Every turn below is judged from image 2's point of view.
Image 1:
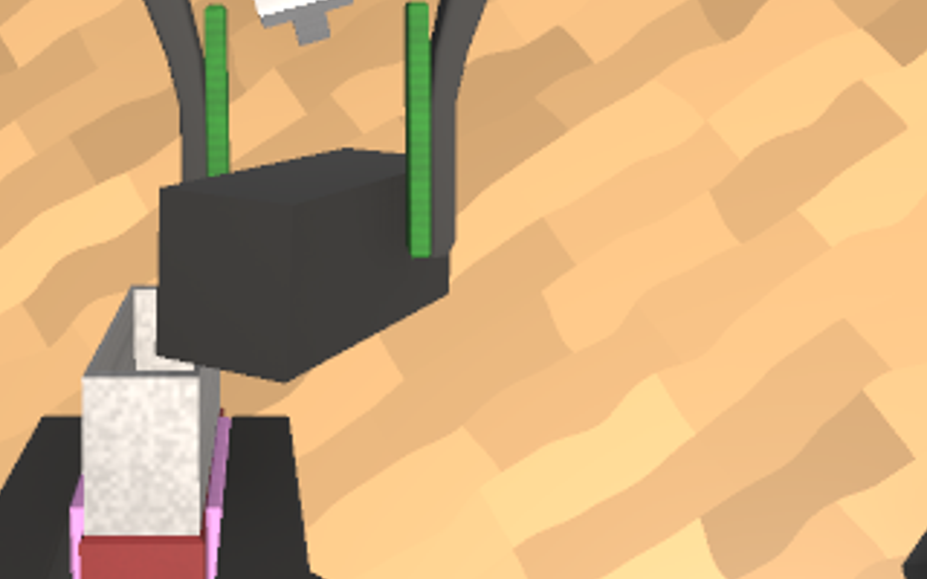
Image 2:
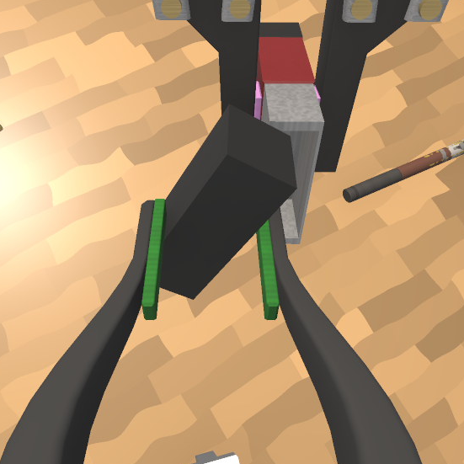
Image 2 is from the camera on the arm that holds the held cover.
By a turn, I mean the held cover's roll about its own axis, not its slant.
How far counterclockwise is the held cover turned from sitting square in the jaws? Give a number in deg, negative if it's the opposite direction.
-29

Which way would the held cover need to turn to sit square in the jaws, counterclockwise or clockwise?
counterclockwise
